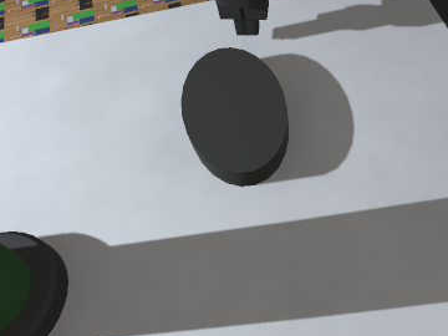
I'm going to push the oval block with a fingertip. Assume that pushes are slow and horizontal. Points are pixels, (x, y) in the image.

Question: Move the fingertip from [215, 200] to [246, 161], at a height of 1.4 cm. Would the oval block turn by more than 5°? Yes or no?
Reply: Yes

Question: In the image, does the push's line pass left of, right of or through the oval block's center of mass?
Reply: Right of it

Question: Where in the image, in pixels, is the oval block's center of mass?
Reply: [235, 112]

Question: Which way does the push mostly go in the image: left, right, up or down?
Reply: up
